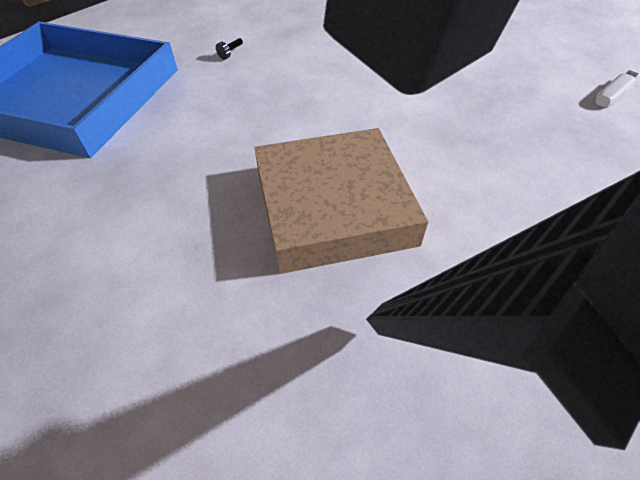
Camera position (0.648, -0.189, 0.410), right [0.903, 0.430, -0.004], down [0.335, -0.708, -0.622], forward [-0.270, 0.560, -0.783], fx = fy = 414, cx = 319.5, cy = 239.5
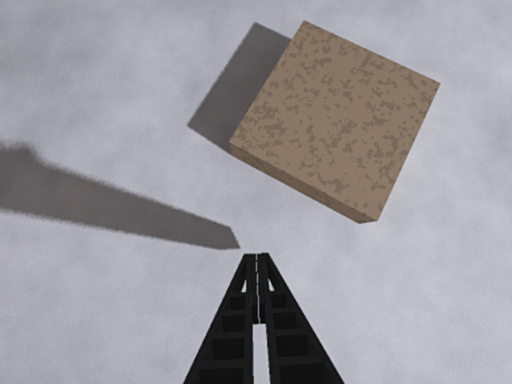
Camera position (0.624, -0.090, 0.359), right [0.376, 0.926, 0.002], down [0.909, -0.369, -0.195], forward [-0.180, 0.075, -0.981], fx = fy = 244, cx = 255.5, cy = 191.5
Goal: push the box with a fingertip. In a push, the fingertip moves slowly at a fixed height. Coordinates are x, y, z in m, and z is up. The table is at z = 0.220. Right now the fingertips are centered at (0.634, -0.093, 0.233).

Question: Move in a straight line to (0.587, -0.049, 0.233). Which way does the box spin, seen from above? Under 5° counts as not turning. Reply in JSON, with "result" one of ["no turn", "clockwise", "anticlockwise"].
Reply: {"result": "clockwise"}

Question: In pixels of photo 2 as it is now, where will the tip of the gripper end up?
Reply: (299, 147)

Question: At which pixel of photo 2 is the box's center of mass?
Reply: (331, 121)

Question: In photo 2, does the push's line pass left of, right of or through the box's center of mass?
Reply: Left of it
